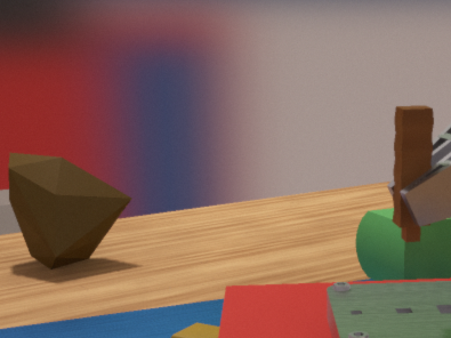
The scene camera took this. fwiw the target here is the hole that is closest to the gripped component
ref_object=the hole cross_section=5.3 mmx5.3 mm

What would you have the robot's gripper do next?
Tilt the gripped component's back end 4.2 degrees further from the camera, pivoting on its tip. Turn it 9.4 degrees clockwise, as seen from its back end. Shift the gripped component 2 mm to the left. Then push it straight in.
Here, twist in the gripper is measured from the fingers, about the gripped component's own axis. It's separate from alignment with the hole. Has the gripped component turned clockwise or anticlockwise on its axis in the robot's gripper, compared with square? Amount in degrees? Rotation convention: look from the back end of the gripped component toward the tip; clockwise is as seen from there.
Hard to tell from this view: somewhere between 9.0 degrees clockwise and 27.0 degrees anticlockwise. A closer look or another angle would help.
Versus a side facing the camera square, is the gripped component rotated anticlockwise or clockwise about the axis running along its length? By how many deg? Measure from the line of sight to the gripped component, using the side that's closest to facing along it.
Can't tell exactly from this view: probably between 6.0 degrees clockwise and 30.0 degrees anticlockwise. A closer look or another angle would help.
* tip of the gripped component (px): (410, 239)
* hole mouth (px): (404, 310)
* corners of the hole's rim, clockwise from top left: (395, 308), (410, 307), (413, 313), (397, 313)
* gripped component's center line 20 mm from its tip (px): (412, 181)
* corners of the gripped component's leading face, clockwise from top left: (401, 238), (415, 237), (420, 241), (406, 242)
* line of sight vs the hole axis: 71.1 degrees
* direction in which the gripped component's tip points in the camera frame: [0.00, 0.96, 0.28]
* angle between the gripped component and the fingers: 65.0 degrees
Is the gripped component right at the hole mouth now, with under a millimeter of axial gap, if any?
no
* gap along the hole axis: 25 mm
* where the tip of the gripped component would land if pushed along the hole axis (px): (409, 310)
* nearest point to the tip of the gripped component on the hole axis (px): (405, 240)
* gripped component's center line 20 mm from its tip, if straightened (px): (411, 180)
